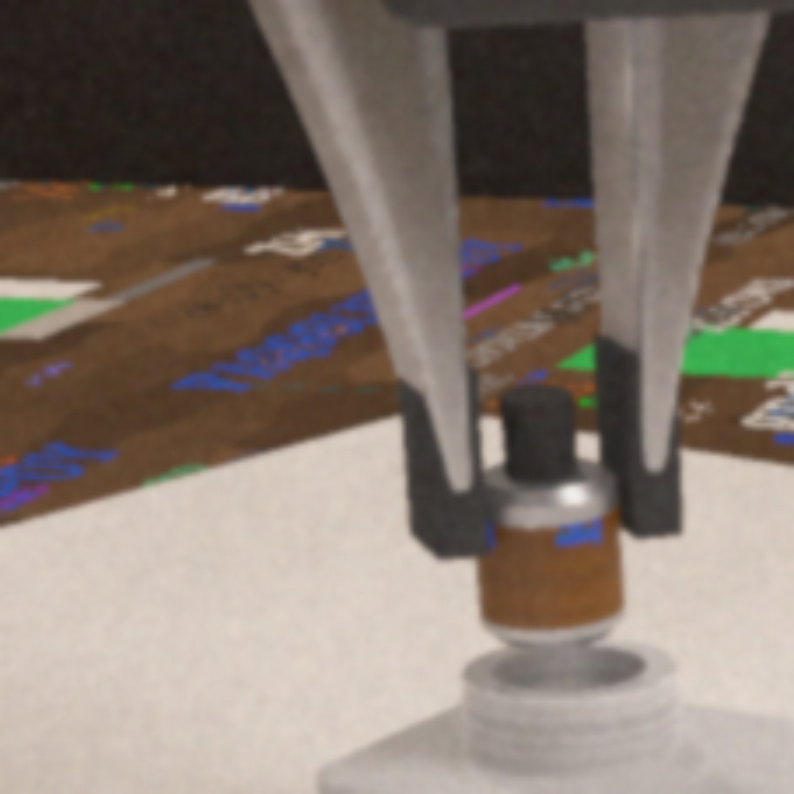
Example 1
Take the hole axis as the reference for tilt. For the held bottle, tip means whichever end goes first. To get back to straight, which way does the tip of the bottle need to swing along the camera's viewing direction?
Toward the camera

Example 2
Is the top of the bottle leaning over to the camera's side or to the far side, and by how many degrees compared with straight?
To the camera's side, 3 degrees.

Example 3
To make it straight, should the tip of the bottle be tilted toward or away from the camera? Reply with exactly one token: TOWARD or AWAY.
TOWARD

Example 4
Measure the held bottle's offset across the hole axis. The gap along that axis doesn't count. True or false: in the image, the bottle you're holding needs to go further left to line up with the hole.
False
